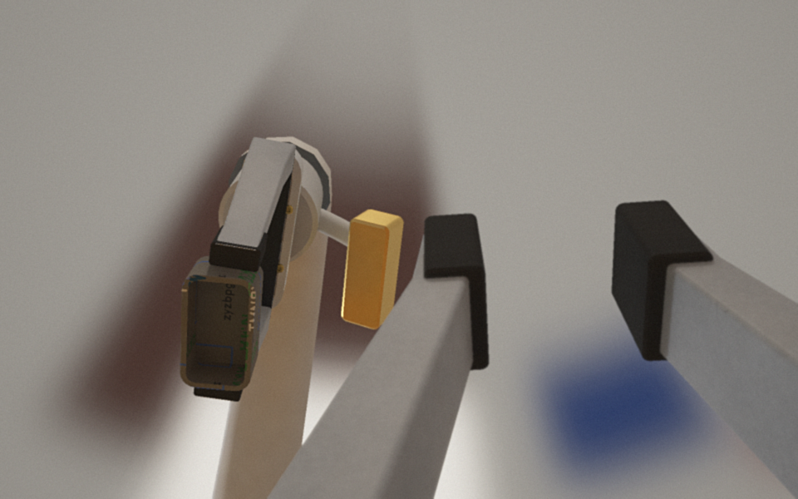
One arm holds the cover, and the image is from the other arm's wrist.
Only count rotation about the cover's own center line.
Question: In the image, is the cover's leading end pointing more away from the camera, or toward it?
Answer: Toward
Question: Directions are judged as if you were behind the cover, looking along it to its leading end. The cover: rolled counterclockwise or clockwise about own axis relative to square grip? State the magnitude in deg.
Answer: 4 deg clockwise
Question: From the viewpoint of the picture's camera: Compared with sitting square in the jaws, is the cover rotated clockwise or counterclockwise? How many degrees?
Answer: 4 deg counterclockwise
